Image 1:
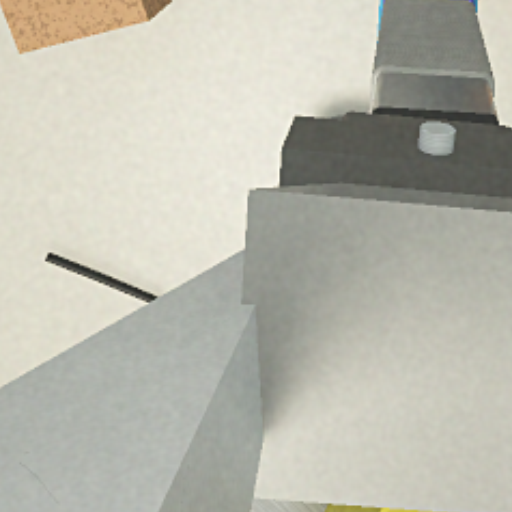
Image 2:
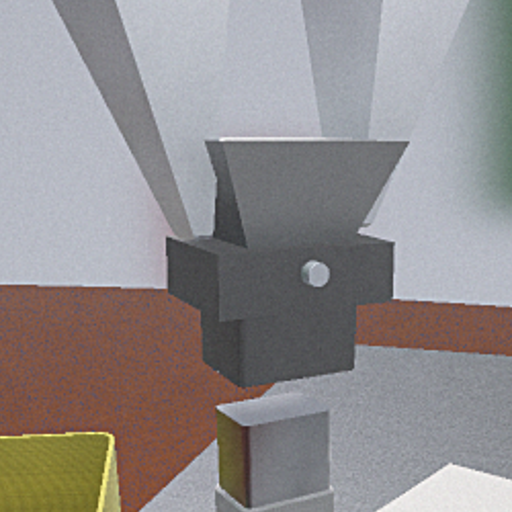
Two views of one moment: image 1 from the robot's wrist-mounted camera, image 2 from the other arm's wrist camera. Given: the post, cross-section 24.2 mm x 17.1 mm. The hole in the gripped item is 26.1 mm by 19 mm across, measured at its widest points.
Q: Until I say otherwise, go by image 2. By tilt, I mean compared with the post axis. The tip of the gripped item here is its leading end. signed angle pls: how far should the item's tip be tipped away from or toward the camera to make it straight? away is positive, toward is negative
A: -2°
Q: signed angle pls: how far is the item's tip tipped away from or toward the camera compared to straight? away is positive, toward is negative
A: +2°
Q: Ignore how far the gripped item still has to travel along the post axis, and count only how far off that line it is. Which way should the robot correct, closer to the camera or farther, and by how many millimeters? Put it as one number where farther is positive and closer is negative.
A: -2.0 mm
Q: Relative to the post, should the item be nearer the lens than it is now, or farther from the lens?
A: Nearer
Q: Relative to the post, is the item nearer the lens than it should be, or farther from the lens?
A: Farther
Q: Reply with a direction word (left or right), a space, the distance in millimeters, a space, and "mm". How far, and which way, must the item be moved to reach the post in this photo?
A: left 1.1 mm
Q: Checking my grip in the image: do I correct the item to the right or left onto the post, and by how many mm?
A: Left, 1.1 mm
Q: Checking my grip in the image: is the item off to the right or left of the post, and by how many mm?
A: Right, 1.1 mm
